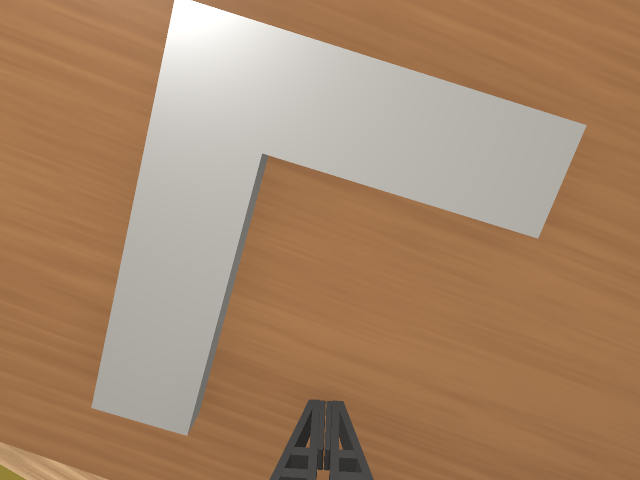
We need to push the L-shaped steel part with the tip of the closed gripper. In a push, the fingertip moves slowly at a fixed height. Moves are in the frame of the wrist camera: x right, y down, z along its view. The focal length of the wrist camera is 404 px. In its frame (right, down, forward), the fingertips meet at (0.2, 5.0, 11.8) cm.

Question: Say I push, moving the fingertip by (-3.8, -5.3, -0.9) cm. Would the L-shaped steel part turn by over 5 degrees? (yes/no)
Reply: yes
